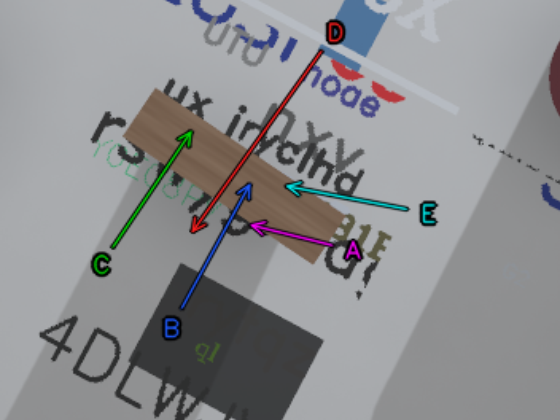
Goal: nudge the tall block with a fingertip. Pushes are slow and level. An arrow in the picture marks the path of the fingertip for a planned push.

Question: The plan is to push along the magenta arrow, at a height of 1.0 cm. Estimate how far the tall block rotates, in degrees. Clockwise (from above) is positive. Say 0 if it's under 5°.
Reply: 18
